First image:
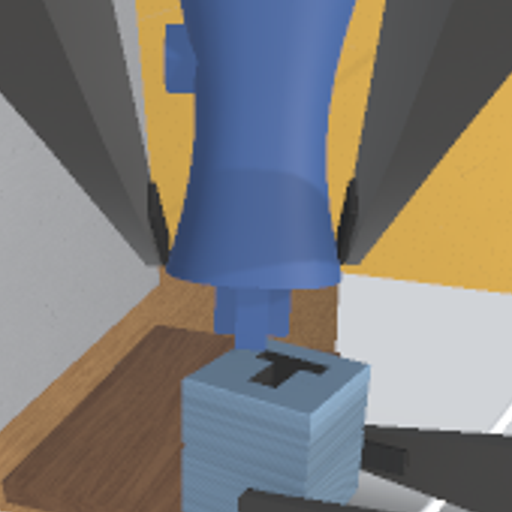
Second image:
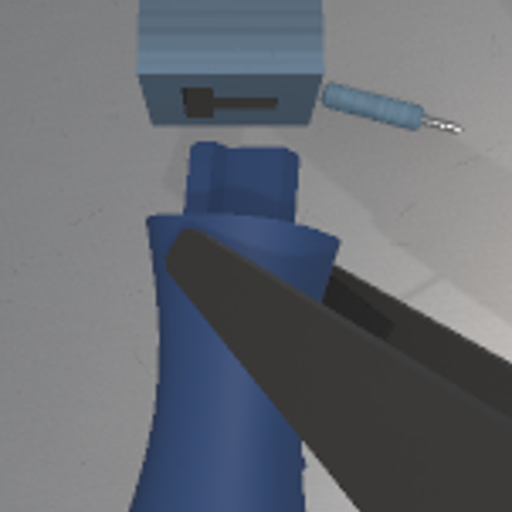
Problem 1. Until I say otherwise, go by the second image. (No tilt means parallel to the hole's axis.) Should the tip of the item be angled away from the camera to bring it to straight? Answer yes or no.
yes
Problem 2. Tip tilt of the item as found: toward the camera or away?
As found, the tip is tilted 2.5° toward the camera.
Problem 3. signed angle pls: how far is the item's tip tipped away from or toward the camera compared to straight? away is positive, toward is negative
-2.5°
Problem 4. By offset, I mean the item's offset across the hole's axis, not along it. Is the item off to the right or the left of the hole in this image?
The right
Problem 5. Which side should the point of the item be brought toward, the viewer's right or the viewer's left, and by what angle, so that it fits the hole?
The viewer's left, 5.3°
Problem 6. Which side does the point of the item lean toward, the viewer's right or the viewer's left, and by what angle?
The viewer's right, 5.3°
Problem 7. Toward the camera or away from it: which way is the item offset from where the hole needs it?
Away
